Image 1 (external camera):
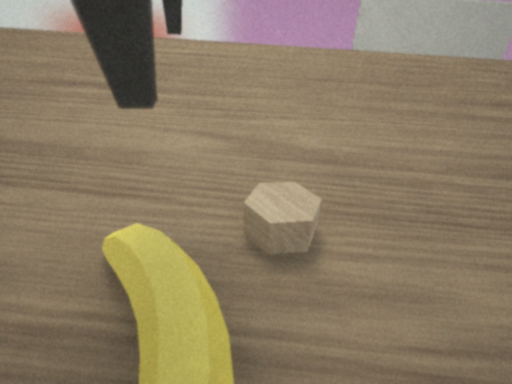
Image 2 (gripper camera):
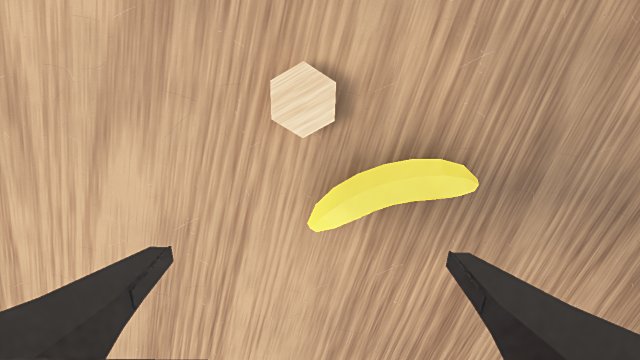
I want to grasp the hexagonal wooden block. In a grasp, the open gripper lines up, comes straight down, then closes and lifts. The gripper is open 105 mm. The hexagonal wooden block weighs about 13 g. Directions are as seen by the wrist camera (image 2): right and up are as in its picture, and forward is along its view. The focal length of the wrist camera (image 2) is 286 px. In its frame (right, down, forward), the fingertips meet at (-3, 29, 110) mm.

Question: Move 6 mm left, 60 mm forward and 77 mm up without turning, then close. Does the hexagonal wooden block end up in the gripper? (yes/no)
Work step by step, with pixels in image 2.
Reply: Open fingertips: (214, 96) and (392, 101)
Their height above the table: 9 mm
Way in: clear.
The fingers overlap it by 11 mm from their tips.
Width at the pads: 35 mm
Once gripped, the pads press on it head-on.
Weight: about 13 g
Center of mass: (303, 100), 1 mm horizontally from the middle of where it's gripped
The pads can hold that.
Answer: yes
